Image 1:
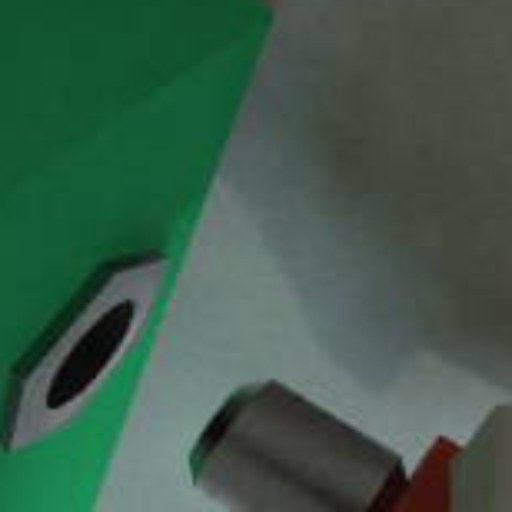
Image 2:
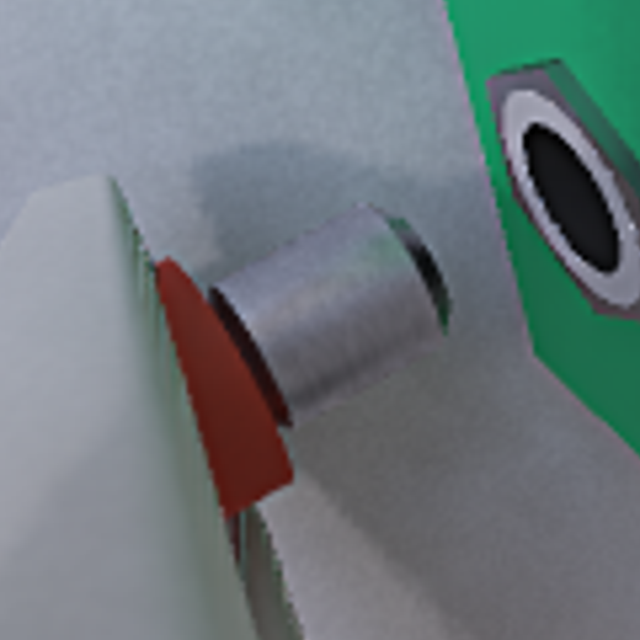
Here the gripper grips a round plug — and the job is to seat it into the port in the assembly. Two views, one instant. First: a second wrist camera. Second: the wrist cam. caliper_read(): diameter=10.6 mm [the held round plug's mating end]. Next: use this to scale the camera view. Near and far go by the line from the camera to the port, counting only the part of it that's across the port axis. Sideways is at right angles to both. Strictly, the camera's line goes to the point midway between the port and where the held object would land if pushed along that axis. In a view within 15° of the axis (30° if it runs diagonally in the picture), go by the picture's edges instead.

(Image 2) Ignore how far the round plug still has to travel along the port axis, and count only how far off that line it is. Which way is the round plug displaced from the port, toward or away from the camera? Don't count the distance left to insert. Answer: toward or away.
away
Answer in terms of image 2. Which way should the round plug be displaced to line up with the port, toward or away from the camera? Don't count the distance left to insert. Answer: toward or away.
toward
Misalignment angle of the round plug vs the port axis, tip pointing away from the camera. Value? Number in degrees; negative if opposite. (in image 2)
0
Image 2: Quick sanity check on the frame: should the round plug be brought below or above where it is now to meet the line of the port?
Below
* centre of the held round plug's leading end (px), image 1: [217, 422]
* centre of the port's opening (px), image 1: [91, 355]
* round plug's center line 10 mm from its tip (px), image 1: [333, 495]
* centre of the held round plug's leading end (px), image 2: [419, 264]
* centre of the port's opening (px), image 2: [571, 198]
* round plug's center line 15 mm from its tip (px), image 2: [215, 378]
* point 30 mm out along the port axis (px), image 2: [160, 427]
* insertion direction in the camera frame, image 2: [0.87, -0.48, 0.09]
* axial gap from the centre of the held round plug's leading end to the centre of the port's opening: 10 mm
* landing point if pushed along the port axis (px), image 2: [557, 188]
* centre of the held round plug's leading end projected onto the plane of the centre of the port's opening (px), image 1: [104, 343]
